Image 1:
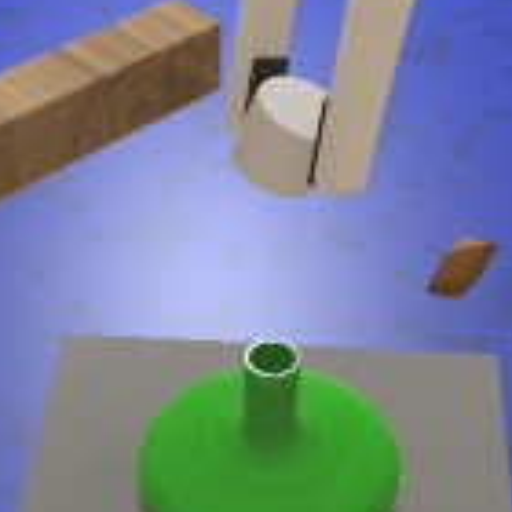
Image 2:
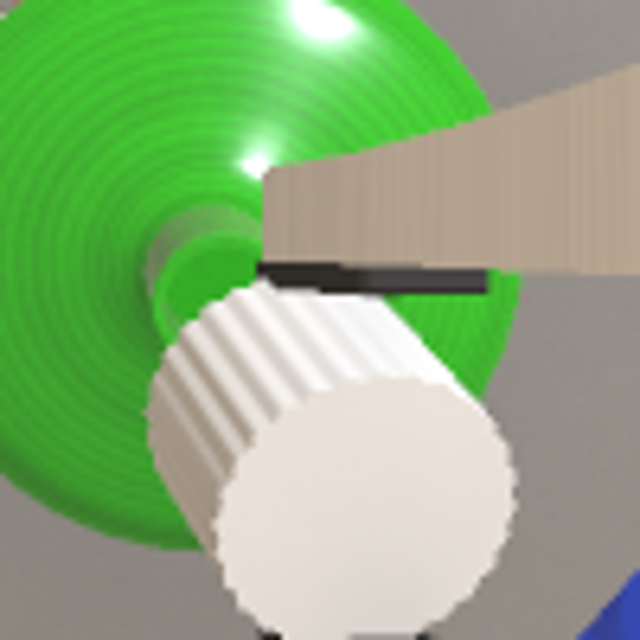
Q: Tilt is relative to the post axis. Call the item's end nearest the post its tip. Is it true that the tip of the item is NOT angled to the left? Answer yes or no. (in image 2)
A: no
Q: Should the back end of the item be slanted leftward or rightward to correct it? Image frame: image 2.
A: It should be slanted leftward.
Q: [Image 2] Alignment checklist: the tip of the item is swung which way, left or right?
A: left
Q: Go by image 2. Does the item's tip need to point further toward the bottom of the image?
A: Yes
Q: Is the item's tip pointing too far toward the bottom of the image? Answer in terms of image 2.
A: No
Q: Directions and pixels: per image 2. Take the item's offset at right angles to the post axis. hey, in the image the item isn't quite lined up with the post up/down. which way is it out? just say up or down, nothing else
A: up
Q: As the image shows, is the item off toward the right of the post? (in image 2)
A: Yes
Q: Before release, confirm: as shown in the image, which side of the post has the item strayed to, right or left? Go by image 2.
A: Right
